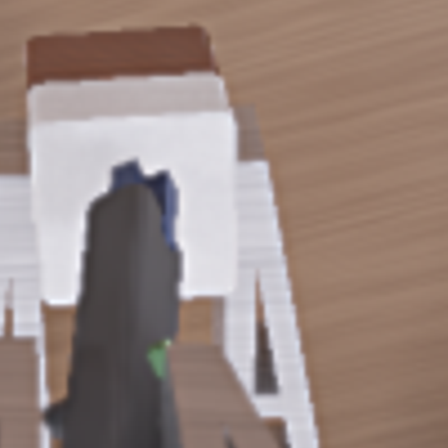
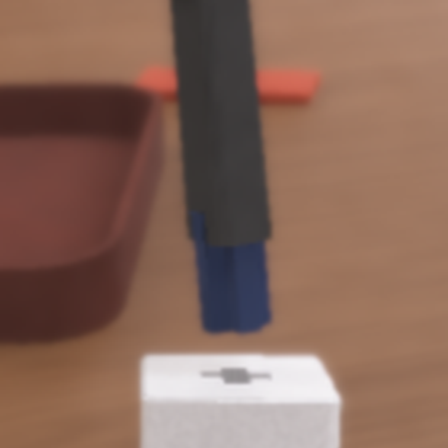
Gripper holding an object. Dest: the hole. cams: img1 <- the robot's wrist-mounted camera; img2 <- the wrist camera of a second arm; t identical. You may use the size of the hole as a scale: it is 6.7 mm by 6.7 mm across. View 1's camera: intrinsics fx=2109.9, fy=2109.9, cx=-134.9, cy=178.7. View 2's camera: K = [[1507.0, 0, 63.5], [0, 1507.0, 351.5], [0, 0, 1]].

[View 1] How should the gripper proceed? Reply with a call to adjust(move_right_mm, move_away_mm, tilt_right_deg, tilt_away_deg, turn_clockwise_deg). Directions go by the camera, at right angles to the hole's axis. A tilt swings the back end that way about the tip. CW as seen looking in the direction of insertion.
adjust(-0.7, 3.7, 6, 0, 23)
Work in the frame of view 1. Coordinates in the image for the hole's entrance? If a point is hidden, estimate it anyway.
[135, 212]
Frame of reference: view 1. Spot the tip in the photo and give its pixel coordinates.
[139, 191]
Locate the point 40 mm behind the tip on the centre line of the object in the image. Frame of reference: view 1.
[116, 428]
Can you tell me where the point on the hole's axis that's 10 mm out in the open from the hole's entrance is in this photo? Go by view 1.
[142, 260]
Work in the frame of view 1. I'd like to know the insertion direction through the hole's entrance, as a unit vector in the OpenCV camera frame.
[0.05, -0.40, 0.91]
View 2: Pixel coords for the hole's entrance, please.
[235, 375]
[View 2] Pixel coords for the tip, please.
[237, 328]
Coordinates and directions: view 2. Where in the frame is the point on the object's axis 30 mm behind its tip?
[210, 16]
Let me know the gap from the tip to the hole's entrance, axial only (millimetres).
3.9 mm
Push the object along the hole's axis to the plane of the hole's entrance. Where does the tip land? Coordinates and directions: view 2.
[236, 366]
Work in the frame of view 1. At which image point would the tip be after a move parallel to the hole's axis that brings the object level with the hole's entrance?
[136, 173]
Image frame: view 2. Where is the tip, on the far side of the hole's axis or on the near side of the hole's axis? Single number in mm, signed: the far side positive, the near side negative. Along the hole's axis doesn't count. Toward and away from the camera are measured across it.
3.8
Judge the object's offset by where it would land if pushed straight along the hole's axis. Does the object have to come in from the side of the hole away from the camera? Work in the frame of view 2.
Yes
